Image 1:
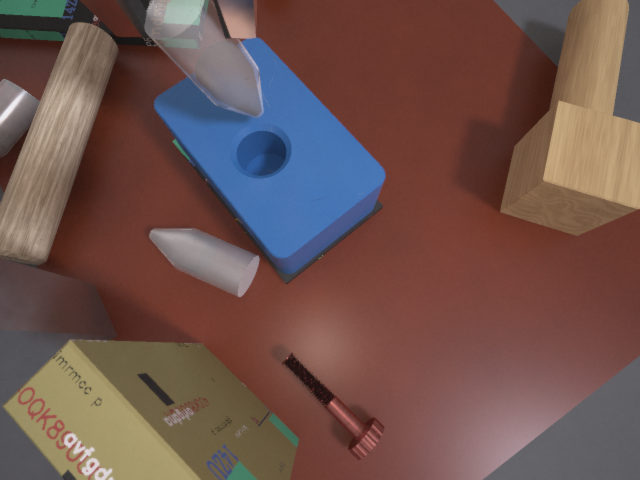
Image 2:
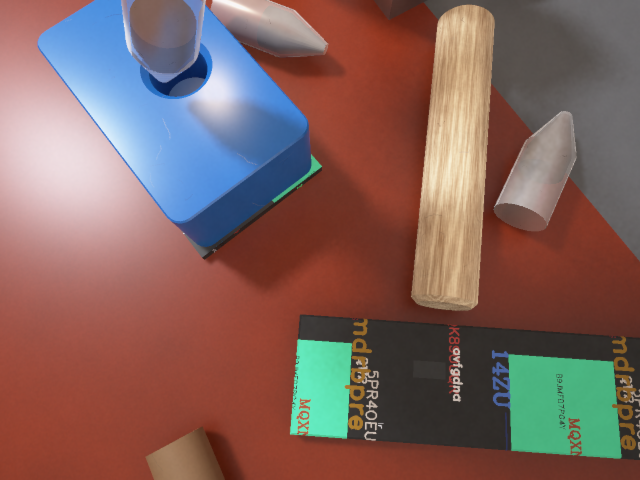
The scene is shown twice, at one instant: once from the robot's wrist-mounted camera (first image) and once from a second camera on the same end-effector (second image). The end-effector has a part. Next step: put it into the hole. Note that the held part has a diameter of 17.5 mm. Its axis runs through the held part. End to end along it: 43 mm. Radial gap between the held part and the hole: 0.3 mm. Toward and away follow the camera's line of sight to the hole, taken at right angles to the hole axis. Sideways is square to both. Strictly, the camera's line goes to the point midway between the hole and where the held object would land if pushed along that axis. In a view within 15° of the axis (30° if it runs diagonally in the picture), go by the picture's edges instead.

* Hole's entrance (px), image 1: [260, 150]
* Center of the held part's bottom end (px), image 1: [257, 112]
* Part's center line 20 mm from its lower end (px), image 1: [225, 73]
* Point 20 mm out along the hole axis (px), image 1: [251, 118]
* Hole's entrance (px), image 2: [176, 66]
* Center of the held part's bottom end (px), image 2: [163, 75]
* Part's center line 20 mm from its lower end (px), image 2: [163, 31]
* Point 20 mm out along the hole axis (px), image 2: [153, 21]
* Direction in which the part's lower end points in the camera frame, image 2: [-0.32, 0.22, 0.92]
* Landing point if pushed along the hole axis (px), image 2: [173, 93]
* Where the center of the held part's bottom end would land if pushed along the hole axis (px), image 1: [261, 127]

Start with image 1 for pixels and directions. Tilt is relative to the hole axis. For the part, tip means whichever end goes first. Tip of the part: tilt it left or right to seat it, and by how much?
Left by 18°

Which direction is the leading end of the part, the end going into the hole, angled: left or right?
right

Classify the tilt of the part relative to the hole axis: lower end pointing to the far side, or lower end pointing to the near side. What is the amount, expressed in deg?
Near side, 7°

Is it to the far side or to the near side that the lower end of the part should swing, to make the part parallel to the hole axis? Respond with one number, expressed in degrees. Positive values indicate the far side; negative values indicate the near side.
+7

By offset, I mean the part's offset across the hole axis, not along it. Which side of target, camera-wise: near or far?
Far.
